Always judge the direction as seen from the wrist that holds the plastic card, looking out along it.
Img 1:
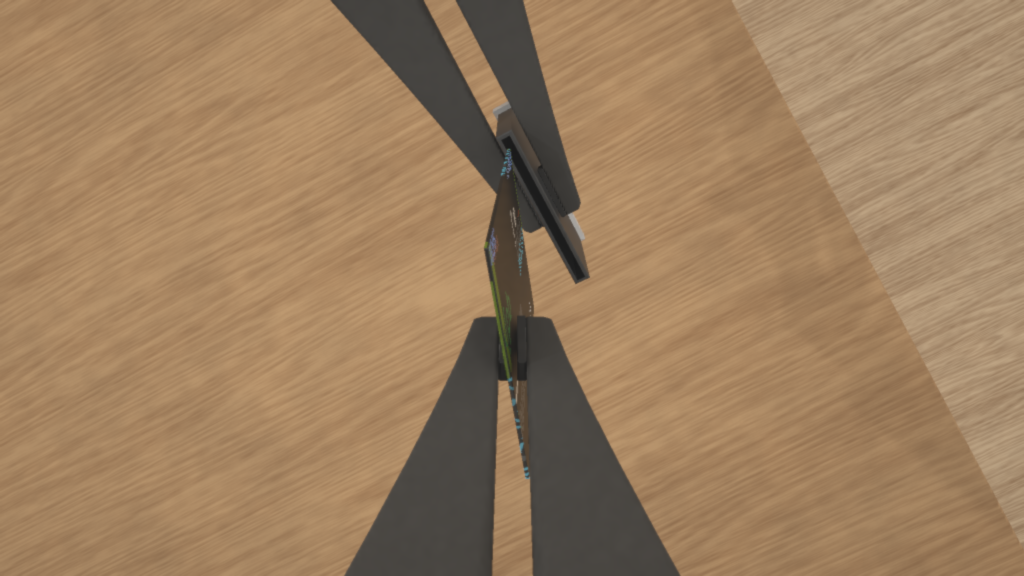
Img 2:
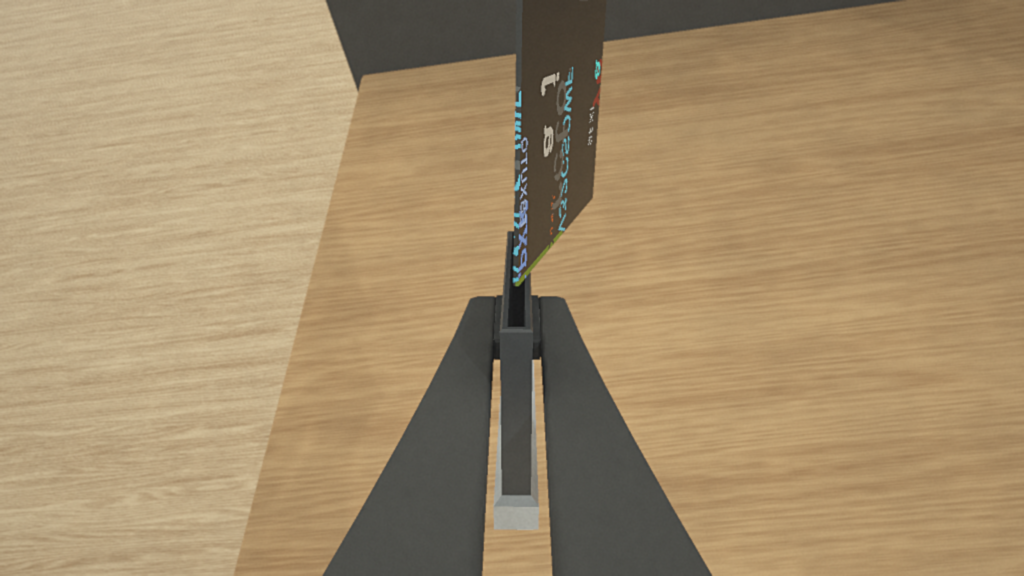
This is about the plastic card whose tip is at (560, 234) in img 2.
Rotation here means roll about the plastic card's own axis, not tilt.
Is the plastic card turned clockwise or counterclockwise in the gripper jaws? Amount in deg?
Counterclockwise, 8.6°

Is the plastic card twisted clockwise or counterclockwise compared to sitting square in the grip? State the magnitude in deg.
Counterclockwise, 8.6°
